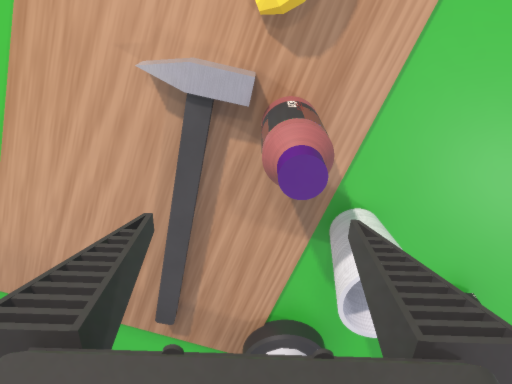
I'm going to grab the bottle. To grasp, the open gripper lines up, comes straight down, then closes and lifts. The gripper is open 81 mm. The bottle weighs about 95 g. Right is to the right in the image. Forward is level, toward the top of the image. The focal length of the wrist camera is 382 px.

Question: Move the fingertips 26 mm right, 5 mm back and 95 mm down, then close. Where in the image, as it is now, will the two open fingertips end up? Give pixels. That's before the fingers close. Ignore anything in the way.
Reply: [230, 151] and [357, 156]

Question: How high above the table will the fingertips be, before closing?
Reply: 63 mm

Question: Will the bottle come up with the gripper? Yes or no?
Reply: Yes

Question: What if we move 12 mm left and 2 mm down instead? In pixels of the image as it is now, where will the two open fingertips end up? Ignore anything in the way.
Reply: [125, 219] and [319, 226]

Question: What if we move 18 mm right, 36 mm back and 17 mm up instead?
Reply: [196, 316] and [390, 322]

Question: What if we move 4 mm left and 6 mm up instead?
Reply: [140, 229] and [342, 235]

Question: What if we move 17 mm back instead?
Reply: [158, 256] and [344, 261]
